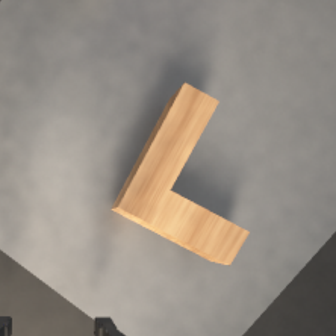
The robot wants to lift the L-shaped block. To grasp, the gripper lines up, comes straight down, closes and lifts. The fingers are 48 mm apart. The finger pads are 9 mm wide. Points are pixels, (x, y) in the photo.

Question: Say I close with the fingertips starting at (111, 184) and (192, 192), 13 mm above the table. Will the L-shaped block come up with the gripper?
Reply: Yes
